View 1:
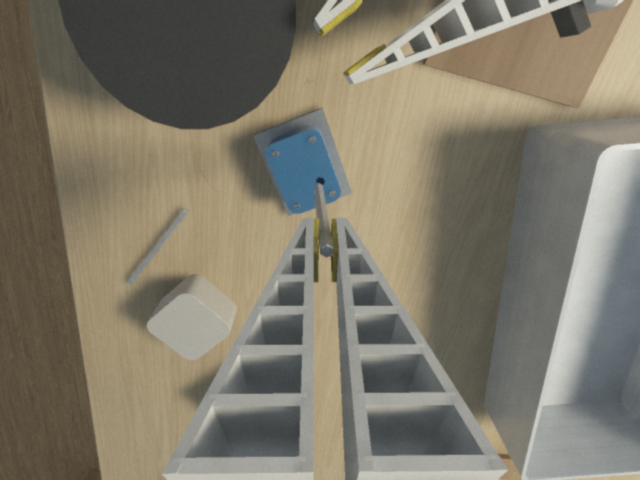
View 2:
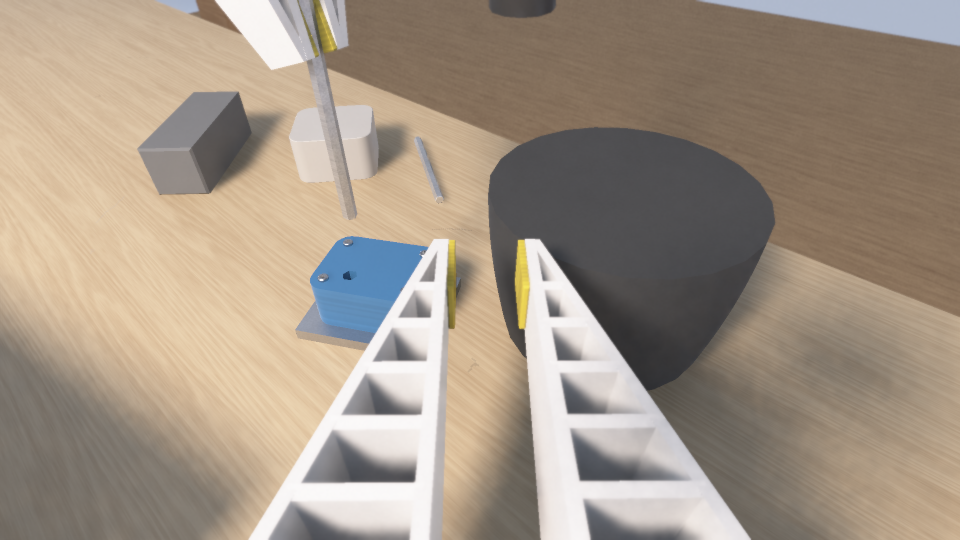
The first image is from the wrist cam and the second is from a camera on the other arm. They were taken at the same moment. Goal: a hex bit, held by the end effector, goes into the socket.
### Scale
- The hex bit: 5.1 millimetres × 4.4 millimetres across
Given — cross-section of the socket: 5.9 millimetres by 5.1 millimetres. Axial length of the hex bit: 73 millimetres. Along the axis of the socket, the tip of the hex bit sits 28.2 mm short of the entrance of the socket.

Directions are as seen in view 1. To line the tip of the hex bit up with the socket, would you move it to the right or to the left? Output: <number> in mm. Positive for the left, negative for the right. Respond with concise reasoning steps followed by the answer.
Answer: Tip at (318, 187), socket at (320, 181)
Gap along the axis ≈ 28.2 mm
Pushed straight in, it lands at (316, 173)
Its miss has a component of 2.6 px to the left
Scale that way ≈ 1.73 px/mm
Offset = 2.6 / 1.73 = 1.5 mm
Final answer: -1.5
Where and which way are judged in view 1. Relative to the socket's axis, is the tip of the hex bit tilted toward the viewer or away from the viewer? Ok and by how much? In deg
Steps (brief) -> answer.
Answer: If it were straight, the hex bit would be seen about 17° from end-on
It's seen about 17° from end-on
Its rear end leans 17 - 17 = 0°
Final answer: 0°
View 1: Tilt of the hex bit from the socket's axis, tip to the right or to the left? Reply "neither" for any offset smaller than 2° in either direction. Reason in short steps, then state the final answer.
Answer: Tip at (318, 187)
50 mm back along its center line: (323, 225)
If it were straight, that would be at (321, 225)
The difference has a component of 2.2 px to the right
At about 2.59 px/mm, that's 2.2 / 2.59 = 0.8 mm
Its rear end leans asin(0.8 / 50) = 1° that way, so its tip points to the left
Final answer: neither
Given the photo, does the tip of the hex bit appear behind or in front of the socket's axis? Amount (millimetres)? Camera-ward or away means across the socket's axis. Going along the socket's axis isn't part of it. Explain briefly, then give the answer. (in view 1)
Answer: View 1: tip at (318, 187), socket at (320, 181)
View 2: tip at (350, 216), socket at (349, 275)
Let g be the gap along the axis, d the offset away from view 1's camera, and s the offset to the right in view 1
s ≈ -1.5 mm
In view 1 it looks 2.8 mm out along the axis: 0.28 g + 0.96 d + 0.01 s = 2.8
In view 2 it looks 19.9 mm out along the axis: 0.77 g + 0.47 d - 0.43 s = 19.9
Solving: g = 28.2 mm, d = -5.3 mm
Final answer: in front, 5.3 mm
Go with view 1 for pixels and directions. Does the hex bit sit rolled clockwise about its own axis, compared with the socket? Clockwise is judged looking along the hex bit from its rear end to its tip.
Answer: yes
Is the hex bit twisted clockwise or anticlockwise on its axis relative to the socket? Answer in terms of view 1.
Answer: clockwise
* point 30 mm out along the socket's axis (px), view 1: (322, 198)
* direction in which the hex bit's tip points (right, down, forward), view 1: [-0.05, -0.42, 0.91]
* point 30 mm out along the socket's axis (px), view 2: (334, 210)
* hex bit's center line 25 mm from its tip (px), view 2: (336, 151)
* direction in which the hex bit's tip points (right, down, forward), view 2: [0.02, 0.75, 0.66]
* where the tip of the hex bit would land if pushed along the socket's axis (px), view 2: (363, 277)
